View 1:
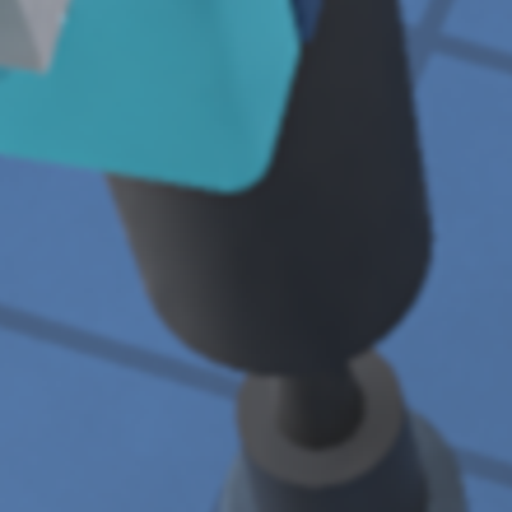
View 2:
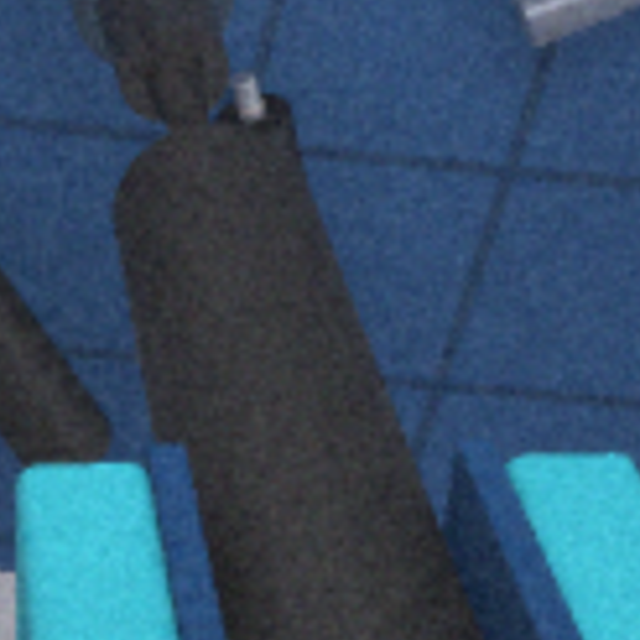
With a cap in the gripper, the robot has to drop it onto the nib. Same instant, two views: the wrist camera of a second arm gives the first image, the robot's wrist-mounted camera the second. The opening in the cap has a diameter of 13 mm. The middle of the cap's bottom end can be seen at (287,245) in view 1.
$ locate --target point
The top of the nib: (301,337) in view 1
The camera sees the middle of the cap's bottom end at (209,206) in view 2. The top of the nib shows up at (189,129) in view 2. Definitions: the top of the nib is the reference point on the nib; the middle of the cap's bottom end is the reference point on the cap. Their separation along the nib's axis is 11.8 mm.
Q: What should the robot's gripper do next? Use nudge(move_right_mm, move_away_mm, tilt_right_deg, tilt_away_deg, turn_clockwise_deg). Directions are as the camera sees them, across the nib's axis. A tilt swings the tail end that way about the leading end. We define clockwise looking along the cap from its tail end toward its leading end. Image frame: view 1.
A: nudge(-0.5, 0.2, 0, 0, 0)
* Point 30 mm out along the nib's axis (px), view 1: (234,73)
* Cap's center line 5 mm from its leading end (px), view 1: (276,202)
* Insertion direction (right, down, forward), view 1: [0.02, 0.41, 0.91]
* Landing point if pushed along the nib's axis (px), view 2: (189,134)
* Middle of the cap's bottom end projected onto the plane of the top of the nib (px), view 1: (310,338)
